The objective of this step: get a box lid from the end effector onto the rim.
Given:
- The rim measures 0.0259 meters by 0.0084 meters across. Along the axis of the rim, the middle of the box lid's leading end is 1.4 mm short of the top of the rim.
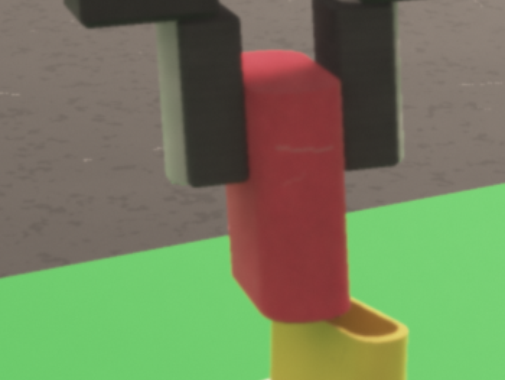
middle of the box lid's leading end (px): (289, 291)
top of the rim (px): (338, 309)
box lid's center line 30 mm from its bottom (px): (277, 79)
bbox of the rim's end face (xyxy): [271, 280, 407, 341]
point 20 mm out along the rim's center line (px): (341, 170)
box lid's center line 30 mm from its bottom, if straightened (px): (293, 82)
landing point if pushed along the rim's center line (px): (289, 300)

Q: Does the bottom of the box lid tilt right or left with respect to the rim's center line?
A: right

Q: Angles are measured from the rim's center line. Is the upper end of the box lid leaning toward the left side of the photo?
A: Yes

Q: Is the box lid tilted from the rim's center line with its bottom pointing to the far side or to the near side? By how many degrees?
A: near side, 3°

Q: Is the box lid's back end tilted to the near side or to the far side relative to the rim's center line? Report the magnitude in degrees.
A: far side, 3°

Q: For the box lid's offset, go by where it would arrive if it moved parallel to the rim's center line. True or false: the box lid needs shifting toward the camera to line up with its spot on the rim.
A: True

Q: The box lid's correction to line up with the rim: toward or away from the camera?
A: Toward

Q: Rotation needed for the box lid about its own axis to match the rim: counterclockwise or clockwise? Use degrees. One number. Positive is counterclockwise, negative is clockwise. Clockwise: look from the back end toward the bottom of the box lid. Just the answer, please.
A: 20
